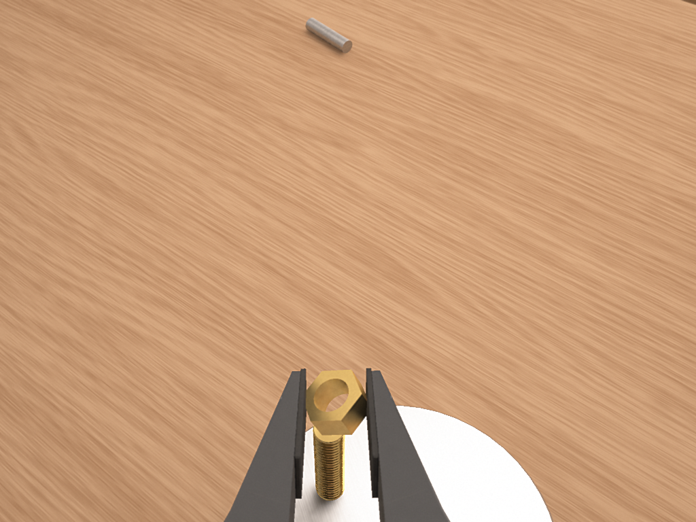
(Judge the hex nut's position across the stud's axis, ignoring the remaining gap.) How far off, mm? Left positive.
-4.0 mm
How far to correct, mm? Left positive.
4.0 mm
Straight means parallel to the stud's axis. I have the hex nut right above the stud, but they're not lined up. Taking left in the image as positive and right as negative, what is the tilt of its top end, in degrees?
22°
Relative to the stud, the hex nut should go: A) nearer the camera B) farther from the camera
B
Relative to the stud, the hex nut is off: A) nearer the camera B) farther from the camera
A
